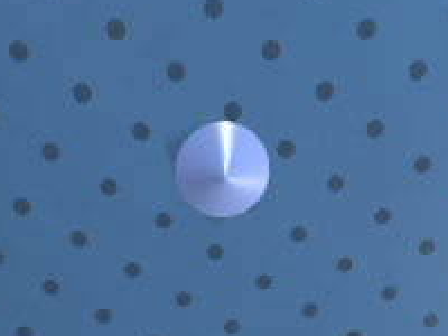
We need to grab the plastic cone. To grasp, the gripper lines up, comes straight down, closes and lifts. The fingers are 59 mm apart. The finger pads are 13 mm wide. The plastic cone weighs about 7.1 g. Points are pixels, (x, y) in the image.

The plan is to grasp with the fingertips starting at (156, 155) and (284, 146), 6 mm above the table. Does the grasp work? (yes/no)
no
